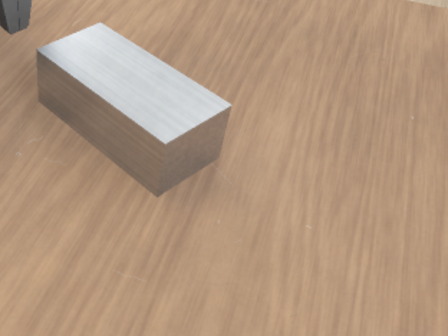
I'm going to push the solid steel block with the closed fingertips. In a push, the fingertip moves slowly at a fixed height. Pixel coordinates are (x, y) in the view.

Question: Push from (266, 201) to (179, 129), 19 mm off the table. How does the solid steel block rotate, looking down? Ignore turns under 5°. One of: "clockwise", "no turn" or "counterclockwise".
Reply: no turn
